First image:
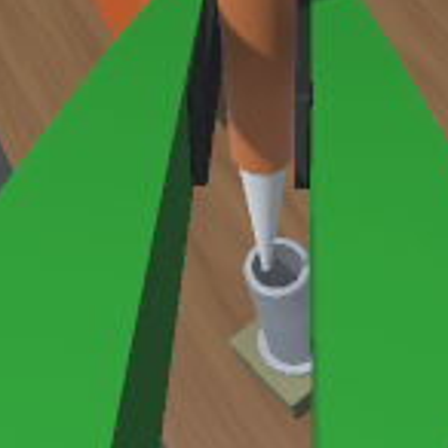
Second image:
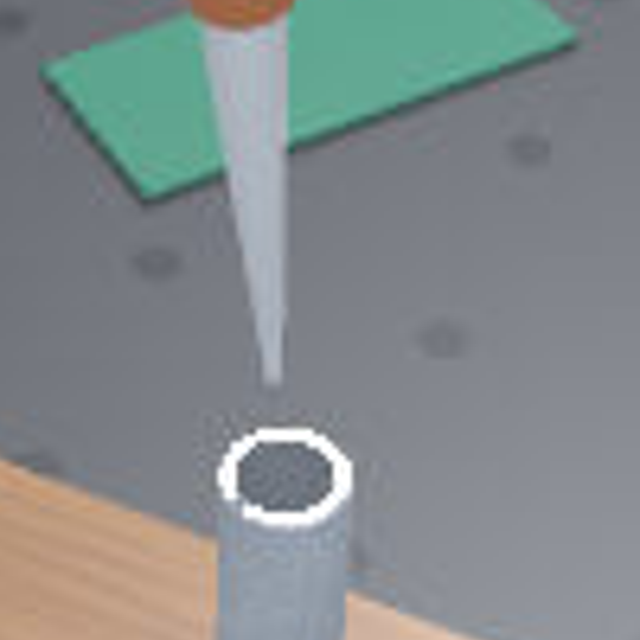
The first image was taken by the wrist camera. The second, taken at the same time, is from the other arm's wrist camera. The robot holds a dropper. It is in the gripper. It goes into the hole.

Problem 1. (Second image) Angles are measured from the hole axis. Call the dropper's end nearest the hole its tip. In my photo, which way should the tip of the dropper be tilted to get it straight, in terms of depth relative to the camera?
Toward the camera
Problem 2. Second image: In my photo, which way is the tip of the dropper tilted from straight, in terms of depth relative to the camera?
Away from the camera
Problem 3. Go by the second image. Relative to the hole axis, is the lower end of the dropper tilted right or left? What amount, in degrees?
right, 4 deg
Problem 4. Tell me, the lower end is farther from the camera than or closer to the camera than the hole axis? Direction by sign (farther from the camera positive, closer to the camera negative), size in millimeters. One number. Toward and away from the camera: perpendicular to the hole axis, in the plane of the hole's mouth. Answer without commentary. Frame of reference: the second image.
+3.8
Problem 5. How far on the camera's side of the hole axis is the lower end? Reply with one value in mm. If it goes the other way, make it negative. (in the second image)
-3.8
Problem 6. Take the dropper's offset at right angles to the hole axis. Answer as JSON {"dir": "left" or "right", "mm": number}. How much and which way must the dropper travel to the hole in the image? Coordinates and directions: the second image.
{"dir": "right", "mm": 1.3}
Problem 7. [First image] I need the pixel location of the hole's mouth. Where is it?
(277, 265)
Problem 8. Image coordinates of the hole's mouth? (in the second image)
(285, 475)
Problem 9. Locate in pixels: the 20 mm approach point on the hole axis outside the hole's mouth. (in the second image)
(290, 316)
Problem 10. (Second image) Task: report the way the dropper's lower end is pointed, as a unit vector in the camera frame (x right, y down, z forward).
[0.10, 0.70, 0.70]
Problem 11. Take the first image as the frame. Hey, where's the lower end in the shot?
(266, 267)
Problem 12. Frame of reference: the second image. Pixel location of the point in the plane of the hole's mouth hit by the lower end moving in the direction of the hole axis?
(272, 443)
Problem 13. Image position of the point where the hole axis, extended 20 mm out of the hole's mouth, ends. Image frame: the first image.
(266, 220)
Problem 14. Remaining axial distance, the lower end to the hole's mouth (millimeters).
8.5 mm
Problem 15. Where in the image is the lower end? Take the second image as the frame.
(274, 378)
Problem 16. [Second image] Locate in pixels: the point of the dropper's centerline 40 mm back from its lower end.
(245, 34)
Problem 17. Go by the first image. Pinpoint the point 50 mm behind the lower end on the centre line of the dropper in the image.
(261, 128)
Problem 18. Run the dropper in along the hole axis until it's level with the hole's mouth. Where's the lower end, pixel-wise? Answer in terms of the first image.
(271, 284)
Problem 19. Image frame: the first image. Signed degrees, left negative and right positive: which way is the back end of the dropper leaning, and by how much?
+4°
